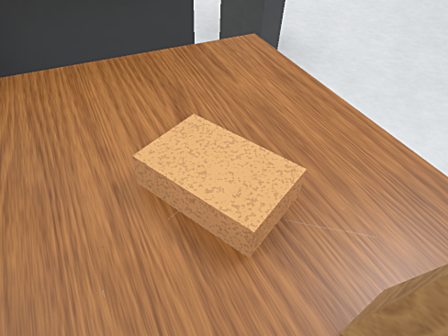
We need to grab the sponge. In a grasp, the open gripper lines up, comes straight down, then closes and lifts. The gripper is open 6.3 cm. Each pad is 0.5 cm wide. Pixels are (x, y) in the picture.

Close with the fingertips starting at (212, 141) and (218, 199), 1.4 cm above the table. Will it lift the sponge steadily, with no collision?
No.
